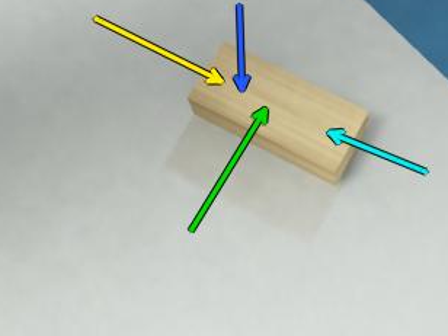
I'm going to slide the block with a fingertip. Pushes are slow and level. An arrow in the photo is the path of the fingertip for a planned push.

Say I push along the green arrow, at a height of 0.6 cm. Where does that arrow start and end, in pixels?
From (191, 230) to (265, 109)

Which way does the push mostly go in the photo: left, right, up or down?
up

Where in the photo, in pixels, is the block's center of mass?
(279, 112)

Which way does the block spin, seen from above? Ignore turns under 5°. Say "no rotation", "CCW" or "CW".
CW
